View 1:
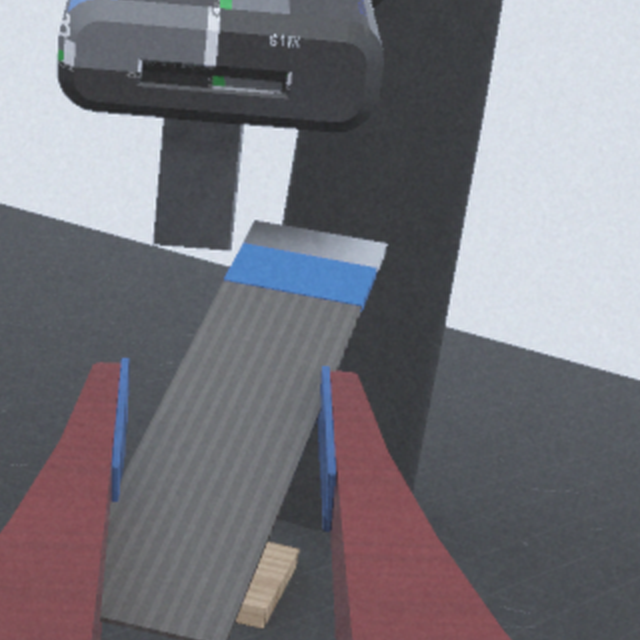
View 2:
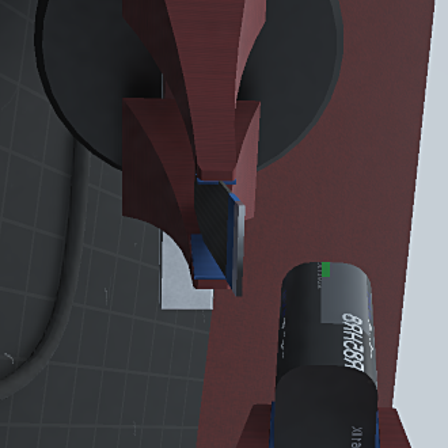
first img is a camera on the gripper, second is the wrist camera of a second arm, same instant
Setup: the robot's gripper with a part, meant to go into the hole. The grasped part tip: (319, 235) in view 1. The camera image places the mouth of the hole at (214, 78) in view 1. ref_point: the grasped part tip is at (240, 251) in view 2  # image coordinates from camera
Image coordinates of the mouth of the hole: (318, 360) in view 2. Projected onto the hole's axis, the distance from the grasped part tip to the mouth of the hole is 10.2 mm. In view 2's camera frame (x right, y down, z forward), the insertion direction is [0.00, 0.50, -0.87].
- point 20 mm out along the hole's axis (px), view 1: (213, 154)
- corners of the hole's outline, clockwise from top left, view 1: (141, 61), (288, 74), (286, 95), (140, 83)
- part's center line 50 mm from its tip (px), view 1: (149, 606)
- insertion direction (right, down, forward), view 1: [-0.01, -0.40, 0.92]
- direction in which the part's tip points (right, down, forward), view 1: [0.28, -0.54, 0.79]
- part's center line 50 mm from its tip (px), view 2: (197, 191)
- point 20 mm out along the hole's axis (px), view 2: (318, 287)
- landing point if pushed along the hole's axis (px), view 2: (236, 288)
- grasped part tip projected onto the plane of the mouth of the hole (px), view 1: (314, 193)

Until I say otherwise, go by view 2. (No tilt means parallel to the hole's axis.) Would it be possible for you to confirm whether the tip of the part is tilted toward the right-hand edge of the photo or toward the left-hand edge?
It is tilted toward the right-hand edge.

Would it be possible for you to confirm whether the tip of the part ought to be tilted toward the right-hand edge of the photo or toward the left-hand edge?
It ought to be tilted toward the left-hand edge.

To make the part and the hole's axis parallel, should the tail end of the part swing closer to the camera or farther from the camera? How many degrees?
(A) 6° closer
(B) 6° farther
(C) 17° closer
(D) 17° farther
C

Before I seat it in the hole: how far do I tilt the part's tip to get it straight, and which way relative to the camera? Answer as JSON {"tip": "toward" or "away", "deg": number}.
{"tip": "away", "deg": 17}

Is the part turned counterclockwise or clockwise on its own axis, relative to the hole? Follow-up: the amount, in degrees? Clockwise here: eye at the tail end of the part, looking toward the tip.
counterclockwise, 3°

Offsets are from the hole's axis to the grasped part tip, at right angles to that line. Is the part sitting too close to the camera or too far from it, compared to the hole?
Too close

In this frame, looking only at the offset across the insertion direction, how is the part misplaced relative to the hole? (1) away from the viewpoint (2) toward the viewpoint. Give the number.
2

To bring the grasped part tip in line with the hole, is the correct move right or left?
right

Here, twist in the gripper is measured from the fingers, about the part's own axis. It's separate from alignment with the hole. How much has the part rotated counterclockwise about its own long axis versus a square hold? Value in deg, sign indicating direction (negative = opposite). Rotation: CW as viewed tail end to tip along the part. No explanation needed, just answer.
2
